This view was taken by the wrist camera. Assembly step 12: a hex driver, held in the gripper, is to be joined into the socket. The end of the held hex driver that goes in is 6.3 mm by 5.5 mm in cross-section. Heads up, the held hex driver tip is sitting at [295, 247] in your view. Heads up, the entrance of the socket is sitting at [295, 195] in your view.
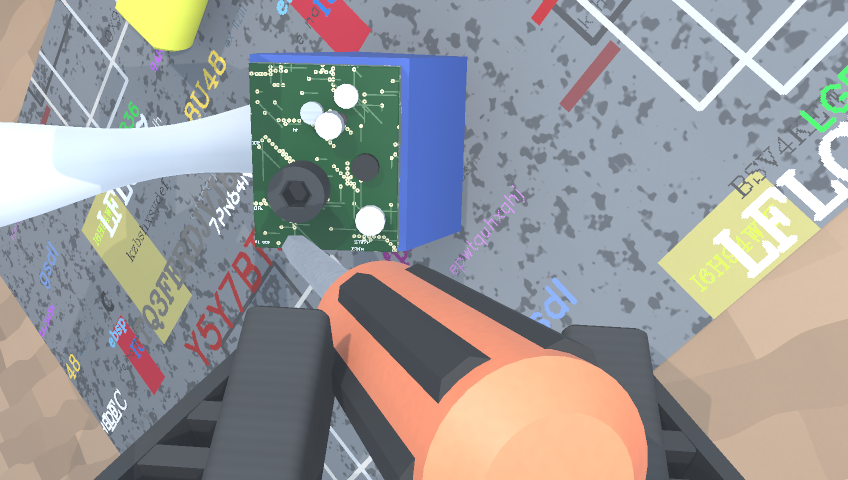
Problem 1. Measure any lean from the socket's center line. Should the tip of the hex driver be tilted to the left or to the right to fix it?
The tip should be tilted to the right.

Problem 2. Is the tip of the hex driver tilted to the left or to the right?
The tip is tilted to the left.

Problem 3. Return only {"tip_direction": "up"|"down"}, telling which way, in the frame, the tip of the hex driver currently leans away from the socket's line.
{"tip_direction": "down"}

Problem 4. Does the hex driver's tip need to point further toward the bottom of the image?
No

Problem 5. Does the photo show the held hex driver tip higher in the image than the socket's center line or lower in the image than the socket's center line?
Lower
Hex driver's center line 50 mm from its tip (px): [335, 284]
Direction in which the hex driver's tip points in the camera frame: [-0.29, -0.12, 0.95]
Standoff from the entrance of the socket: 2.4 mm
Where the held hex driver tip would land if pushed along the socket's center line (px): [297, 244]
